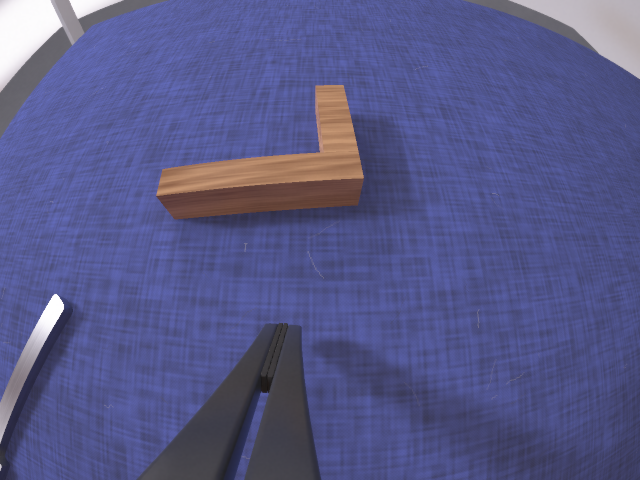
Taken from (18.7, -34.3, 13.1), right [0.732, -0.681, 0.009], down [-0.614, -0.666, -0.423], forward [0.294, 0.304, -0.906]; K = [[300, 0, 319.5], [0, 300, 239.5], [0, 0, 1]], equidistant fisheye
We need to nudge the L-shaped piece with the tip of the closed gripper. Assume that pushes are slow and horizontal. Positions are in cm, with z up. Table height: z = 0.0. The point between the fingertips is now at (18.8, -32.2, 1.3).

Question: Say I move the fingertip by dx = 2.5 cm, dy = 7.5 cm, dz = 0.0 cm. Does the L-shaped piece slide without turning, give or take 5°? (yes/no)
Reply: no

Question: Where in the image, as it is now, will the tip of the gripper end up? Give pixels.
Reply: (226, 179)

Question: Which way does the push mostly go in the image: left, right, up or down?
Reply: up

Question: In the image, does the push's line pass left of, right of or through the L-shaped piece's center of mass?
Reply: Left of it

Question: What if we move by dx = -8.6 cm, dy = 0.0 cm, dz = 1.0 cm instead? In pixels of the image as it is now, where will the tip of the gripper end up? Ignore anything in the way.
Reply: (123, 453)

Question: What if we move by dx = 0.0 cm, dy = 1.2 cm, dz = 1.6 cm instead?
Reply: (256, 298)
